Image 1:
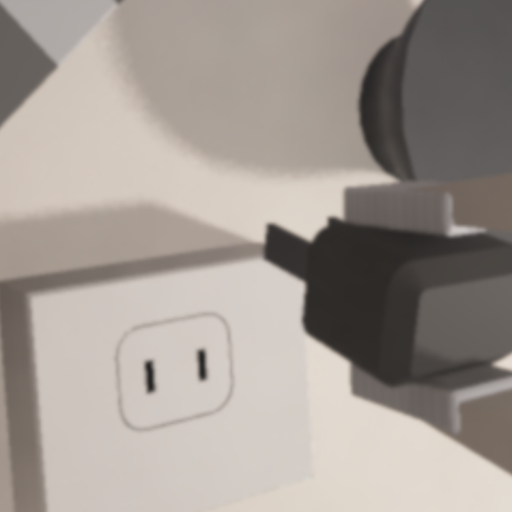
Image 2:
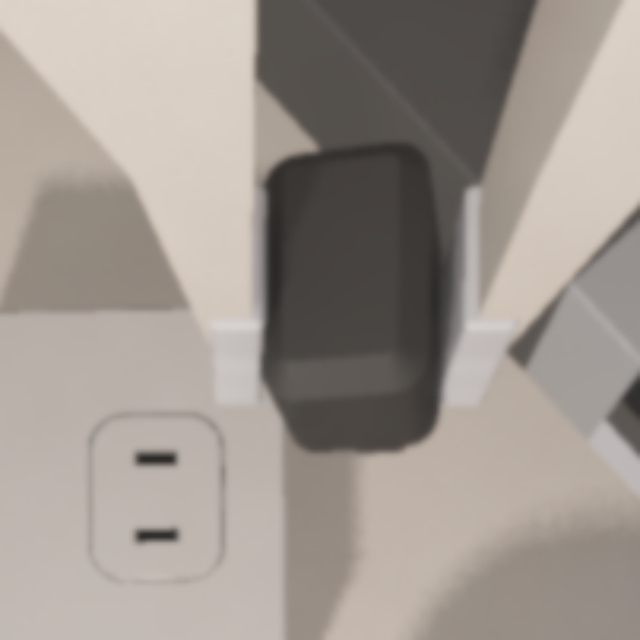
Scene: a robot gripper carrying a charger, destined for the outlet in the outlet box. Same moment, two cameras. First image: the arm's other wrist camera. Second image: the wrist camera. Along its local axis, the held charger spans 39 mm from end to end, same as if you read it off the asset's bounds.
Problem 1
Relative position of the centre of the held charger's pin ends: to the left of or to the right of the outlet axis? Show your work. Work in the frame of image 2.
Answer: Tip at (382, 400), outlet at (156, 496)
Gap along the axis ≈ 44.1 mm
Pushed straight in, it lands at (354, 503)
Its miss has a component of 198.5 px to the right
Scale that way ≈ 6.09 px/mm
Offset = 198.5 / 6.09 = 32.6 mm
=> right

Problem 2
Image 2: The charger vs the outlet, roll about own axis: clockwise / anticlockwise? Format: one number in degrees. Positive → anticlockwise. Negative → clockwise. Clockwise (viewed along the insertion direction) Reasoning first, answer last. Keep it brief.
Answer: Across its tip, its midline runs from (358, 402) to (406, 398)
Matched to the outlet, that would run from (358, 402) to (406, 397)
So it's rolled about 1° clockwise
=> -1

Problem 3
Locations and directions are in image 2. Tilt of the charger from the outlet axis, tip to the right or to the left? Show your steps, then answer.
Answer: Tip at (382, 400)
30 mm back along its center line: (351, 297)
If it were straight, that would be at (411, 294)
The difference has a component of 59.1 px to the left
At about 9.26 px/mm, that's 59.1 / 9.26 = 6.4 mm
Its rear end leans asin(6.4 / 30) = 12° that way, so its tip points to the right
=> right
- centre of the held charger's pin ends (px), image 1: (297, 236)
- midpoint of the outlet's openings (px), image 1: (176, 370)
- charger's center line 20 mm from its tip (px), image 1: (377, 275)
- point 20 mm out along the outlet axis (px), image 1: (226, 393)
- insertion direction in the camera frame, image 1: [-0.49, -0.02, 0.87]
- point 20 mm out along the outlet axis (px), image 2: (147, 455)
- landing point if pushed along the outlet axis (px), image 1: (172, 218)

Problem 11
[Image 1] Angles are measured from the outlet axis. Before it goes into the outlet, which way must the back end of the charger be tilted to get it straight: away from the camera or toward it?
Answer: The back end must be tilted 5° toward the camera.

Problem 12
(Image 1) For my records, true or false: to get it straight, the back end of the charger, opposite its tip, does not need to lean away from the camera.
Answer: True

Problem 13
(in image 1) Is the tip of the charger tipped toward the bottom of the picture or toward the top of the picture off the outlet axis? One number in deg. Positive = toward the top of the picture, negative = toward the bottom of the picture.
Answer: 11

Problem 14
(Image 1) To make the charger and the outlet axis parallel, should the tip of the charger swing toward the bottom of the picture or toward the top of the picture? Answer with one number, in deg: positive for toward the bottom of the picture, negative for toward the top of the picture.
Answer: 11
